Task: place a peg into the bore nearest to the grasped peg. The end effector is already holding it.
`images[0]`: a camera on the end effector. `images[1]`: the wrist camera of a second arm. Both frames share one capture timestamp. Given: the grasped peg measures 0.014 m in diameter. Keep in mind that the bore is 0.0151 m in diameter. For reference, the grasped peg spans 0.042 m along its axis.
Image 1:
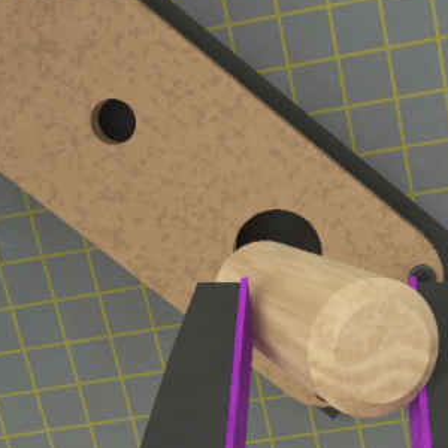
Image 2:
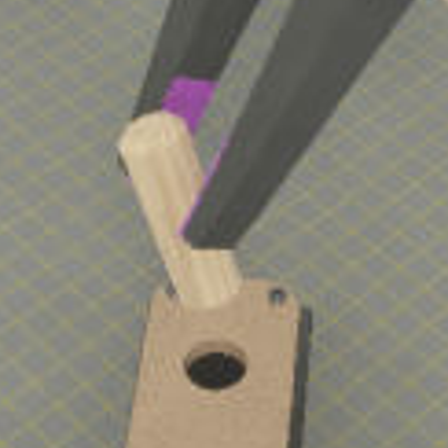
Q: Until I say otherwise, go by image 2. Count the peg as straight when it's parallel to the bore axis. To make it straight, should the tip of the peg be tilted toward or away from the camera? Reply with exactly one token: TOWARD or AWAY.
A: AWAY

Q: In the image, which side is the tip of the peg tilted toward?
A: Right

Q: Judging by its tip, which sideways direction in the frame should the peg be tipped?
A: Left

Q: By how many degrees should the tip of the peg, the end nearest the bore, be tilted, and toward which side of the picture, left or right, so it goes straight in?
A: 16° to the left

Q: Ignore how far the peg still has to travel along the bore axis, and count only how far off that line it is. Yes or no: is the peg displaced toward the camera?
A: Yes

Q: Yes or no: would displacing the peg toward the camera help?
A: No
